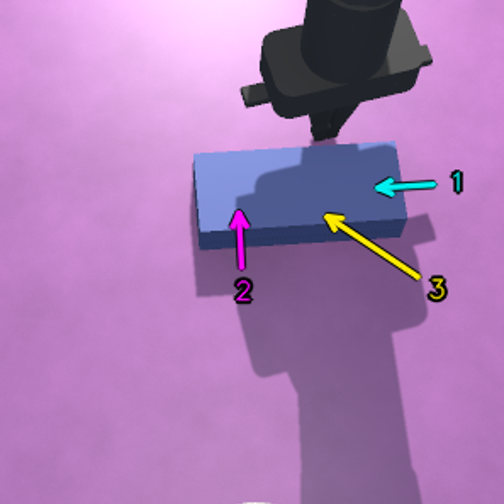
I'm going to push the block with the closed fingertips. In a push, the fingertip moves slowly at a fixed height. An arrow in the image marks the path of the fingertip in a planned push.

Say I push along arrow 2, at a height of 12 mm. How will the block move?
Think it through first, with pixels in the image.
The push goes from (241, 267) to (238, 213).
In the image, it goes mostly up.
The center of mass is at (297, 195).
The push's line passes left of the center of mass.
Pushing up, left of the center of mass, turns it clockwise.
Answer: It slides, and turns clockwise by about 20° (seen from above).
